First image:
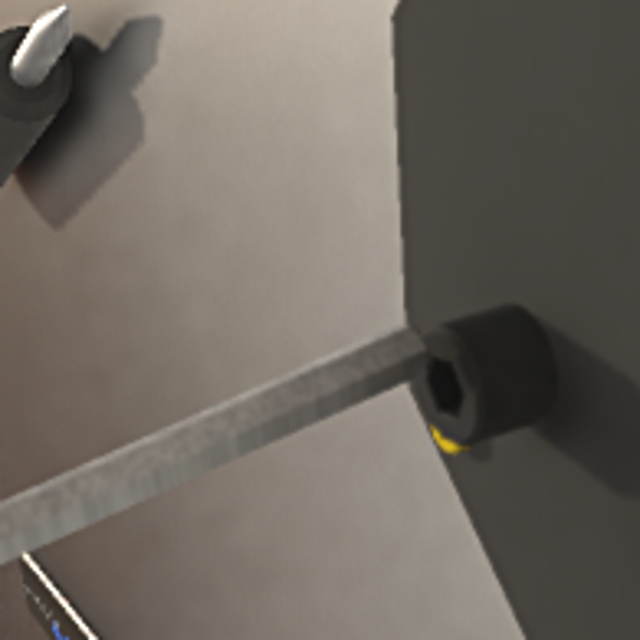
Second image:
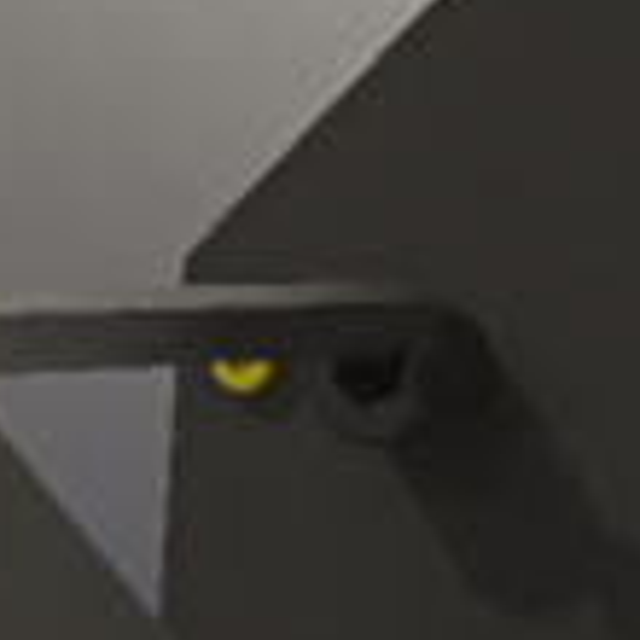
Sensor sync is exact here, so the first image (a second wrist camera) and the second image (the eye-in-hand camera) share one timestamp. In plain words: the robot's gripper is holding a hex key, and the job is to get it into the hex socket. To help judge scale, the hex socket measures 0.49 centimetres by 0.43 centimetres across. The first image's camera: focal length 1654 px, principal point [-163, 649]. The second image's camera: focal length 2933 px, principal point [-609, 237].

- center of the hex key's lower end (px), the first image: [415, 346]
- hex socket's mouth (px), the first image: [444, 387]
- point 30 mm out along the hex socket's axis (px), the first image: [56, 509]
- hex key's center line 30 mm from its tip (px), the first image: [33, 518]
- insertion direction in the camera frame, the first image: [0.95, -0.30, 0.10]
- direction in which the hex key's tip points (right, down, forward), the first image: [0.91, -0.41, 0.03]
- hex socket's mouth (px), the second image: [369, 367]
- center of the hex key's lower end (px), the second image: [394, 318]
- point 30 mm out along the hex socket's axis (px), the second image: [62, 335]
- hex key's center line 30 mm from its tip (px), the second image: [34, 331]
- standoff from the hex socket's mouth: 2.0 mm
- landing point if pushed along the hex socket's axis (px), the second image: [411, 321]
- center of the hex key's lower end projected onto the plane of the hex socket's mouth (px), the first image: [440, 338]
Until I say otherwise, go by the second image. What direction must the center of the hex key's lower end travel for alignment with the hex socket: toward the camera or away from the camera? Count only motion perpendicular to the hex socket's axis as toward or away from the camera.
away
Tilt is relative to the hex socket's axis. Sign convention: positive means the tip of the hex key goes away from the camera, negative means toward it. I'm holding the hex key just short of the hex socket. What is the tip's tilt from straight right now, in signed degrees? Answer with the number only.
-5.4
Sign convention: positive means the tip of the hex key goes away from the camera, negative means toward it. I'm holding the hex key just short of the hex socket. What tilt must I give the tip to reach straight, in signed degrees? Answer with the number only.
5.4
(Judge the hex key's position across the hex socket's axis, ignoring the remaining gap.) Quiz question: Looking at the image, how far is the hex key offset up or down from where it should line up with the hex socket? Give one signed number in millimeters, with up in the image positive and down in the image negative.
+2.9 mm
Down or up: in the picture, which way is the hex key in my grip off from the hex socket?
up
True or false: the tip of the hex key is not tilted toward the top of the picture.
False
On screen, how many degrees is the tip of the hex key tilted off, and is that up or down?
5.6°, up
